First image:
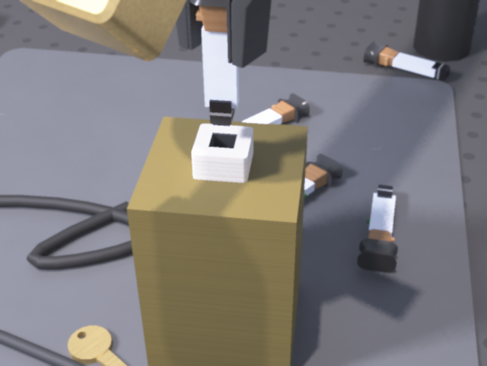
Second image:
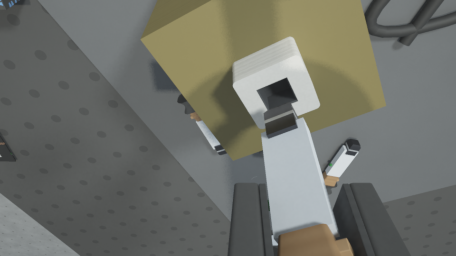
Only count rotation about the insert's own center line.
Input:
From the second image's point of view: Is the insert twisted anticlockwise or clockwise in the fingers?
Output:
anticlockwise
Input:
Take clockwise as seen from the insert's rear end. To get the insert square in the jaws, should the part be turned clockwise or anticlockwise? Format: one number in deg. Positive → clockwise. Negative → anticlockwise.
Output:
+28
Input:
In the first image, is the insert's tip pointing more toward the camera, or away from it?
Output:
away
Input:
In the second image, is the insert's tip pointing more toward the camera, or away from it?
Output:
away
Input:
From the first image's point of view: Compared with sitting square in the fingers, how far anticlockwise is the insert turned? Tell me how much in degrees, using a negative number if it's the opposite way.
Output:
+28
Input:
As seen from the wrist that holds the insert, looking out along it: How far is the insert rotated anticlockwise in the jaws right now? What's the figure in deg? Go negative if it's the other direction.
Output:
+28
